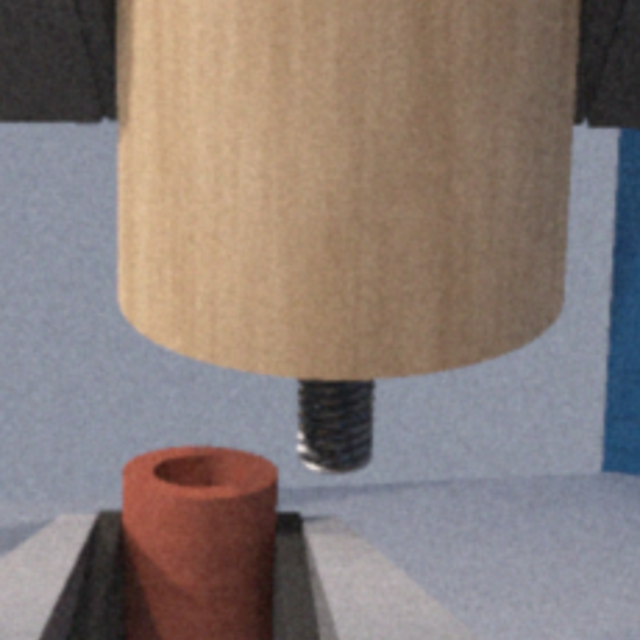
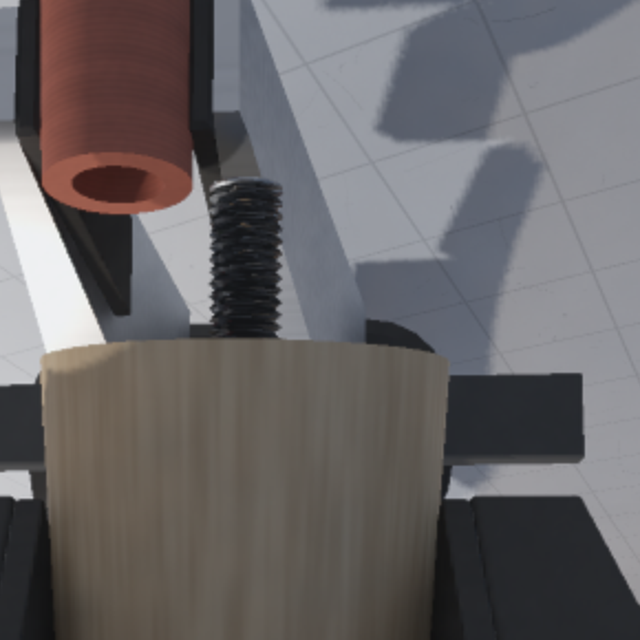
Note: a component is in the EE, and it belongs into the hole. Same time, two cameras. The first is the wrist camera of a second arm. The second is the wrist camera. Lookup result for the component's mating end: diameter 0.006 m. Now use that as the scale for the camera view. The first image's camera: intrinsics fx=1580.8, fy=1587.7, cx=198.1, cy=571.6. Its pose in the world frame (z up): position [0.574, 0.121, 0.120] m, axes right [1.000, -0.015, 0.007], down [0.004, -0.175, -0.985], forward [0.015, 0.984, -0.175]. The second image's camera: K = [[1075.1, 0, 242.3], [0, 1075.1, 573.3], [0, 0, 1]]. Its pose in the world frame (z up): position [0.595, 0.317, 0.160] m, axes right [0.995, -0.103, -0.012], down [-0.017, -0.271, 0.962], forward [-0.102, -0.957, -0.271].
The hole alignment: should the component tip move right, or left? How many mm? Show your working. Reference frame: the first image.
Tip at [334, 458], hole at [200, 471]
Gap along the axis ≈ 0.8 mm
Pushed straight in, it lands at [334, 469]
Its miss has a component of 133.9 px right
Scale that way ≈ 12.83 px/mm
Offset = 133.9 / 12.83 = 10.4 mm
Answer: Left, 10.4 mm

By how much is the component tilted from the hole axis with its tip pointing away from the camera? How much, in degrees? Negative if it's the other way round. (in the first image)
+8

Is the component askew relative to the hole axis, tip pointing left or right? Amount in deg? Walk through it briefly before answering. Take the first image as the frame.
Tip at [334, 458]
30 mm back along its center line: [344, 64]
If it were straight, that would be at [353, 54]
The difference has a component of 11.2 px left
At about 14.45 px/mm, that's 11.2 / 14.45 = 0.8 mm
Its back end leans asin(0.8 / 30) = 2° that way, so its tip points right
Answer: Right, 2 degrees

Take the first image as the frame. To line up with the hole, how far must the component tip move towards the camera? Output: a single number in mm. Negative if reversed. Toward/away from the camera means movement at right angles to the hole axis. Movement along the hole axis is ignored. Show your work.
The first image: tip at [334, 458], hole at [200, 471]
The second image: tip at [246, 185], hole at [117, 185]
Let g be the gap along the axis, d the offset away from the first image's camera, and s the offset to the right in the first image
s ≈ 10.4 mm
In the first image it looks 1.0 mm out along the axis: 0.94 g + 0.33 d - 0.02 s = 1.0
In the second image it looks -0.3 mm out along the axis: 0.92 g - 0.38 d - 0.06 s = -0.3
Solving: g = 0.9 mm, d = 1.2 mm
Answer: +1.2
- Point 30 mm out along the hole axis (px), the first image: [204, 66]
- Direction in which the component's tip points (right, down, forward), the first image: [0.02, 0.86, 0.52]
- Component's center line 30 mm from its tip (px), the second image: [243, 562]
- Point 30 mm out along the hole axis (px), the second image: [120, 555]
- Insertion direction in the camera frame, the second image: [-0.01, -1.00, 0.05]
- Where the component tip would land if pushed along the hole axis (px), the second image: [246, 175]

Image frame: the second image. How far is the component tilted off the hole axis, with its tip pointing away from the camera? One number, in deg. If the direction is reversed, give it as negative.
-8

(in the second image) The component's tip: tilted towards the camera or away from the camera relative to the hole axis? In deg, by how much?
Towards, 8 degrees
